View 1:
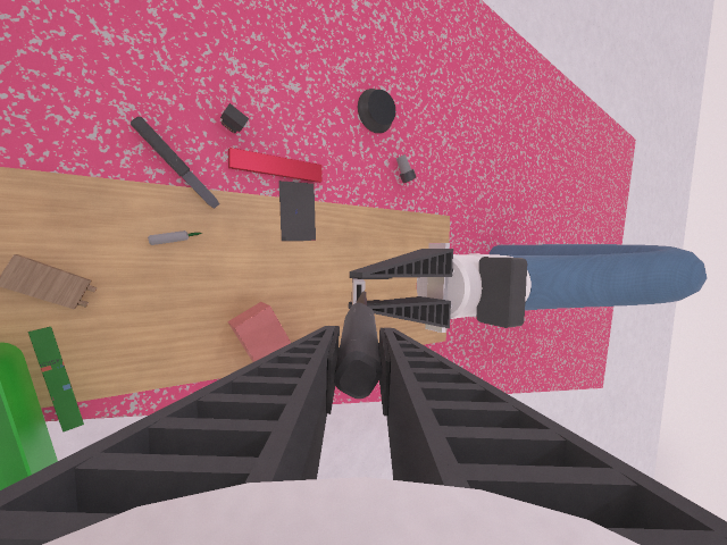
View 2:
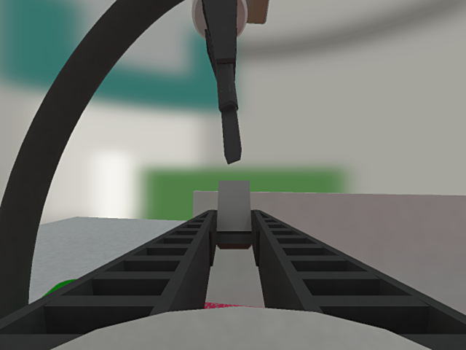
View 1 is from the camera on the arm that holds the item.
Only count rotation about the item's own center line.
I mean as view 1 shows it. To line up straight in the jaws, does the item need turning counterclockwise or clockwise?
Counterclockwise
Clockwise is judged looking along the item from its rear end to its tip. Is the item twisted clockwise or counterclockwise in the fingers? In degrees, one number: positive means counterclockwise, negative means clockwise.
-28
